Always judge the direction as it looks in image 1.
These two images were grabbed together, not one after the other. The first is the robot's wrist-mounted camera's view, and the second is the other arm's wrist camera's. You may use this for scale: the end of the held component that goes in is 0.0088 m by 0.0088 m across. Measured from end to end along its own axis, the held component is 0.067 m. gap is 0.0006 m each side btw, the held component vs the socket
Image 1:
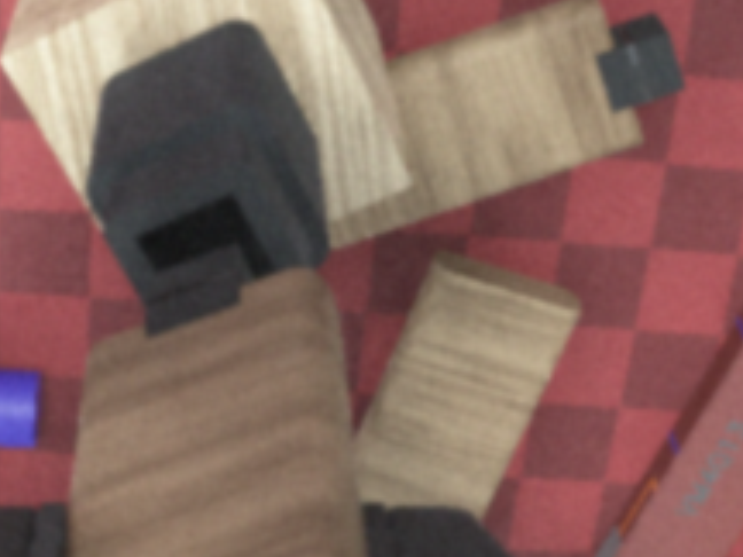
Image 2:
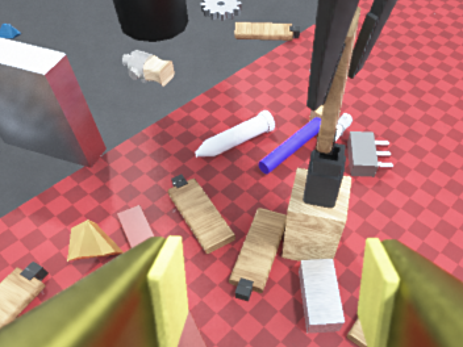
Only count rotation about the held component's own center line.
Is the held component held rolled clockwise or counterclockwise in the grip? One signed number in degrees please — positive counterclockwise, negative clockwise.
23

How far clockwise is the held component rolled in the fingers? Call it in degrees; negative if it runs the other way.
-23
